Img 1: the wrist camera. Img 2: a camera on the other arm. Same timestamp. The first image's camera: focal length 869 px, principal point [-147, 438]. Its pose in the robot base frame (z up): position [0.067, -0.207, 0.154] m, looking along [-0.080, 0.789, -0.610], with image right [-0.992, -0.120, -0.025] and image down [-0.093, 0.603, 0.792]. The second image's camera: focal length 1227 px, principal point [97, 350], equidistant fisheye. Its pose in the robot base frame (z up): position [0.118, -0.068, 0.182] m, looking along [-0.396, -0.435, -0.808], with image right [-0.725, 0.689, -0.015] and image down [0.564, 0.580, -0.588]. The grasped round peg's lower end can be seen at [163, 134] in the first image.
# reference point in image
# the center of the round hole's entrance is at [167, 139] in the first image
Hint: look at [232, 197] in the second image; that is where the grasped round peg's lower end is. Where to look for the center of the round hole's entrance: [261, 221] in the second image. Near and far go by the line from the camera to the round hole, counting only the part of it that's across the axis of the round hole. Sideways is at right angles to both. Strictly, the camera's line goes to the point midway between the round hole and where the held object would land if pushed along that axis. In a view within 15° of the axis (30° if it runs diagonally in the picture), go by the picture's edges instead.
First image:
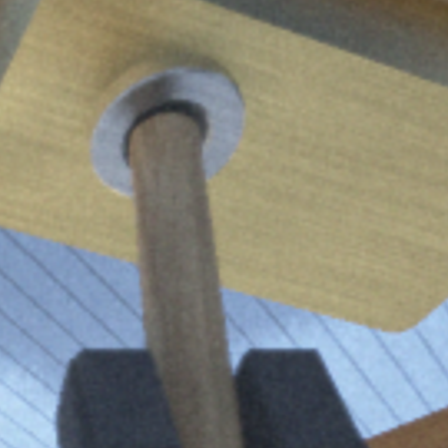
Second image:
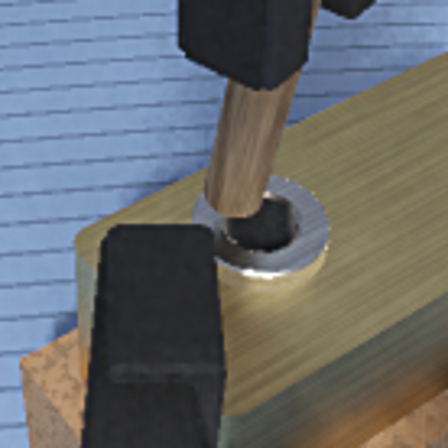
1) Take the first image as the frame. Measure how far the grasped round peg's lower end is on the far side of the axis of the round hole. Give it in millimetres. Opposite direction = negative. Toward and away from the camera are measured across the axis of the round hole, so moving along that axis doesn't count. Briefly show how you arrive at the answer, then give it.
The first image: tip at [163, 134], round hole at [167, 139]
The second image: tip at [232, 197], round hole at [261, 221]
Let g be the gap along the axis, d the offset away from the first image's camera, and s the offset to the right in the first image
s ≈ -0.3 mm
In the first image it looks -0.8 mm out along the axis: 0.6 g + 0.8 d = -0.8
In the second image it looks -4.7 mm across the axis (right is positive): 1.0 d - 0.02 s = -4.7
Solving: g = 4.9 mm, d = -4.7 mm
=> -4.7

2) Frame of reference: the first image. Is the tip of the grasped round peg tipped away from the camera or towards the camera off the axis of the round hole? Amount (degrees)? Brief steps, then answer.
Tip at [163, 134]
30 mm back along its center line: [182, 317]
If it were straight, that would be at [214, 291]
The difference has a component of 17.0 px away from the camera
At about 6.01 px/mm, that's 17.0 / 6.01 = 2.8 mm
Its rear end leans asin(2.8 / 30) = 5° that way, so its tip points towards the camera
=> towards, 5 deg

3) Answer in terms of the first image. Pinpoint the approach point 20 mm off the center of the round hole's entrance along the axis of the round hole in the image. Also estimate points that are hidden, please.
[198, 233]

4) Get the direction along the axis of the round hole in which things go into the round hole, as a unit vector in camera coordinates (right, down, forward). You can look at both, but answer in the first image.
[0.02, -0.79, 0.61]

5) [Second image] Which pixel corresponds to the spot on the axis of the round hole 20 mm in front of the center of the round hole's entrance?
[273, 123]

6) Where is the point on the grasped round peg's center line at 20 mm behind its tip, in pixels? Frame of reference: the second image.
[254, 112]

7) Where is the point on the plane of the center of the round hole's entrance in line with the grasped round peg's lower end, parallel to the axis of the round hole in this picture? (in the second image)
[230, 219]

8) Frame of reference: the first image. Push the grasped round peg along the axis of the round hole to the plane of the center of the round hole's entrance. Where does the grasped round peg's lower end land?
[156, 114]
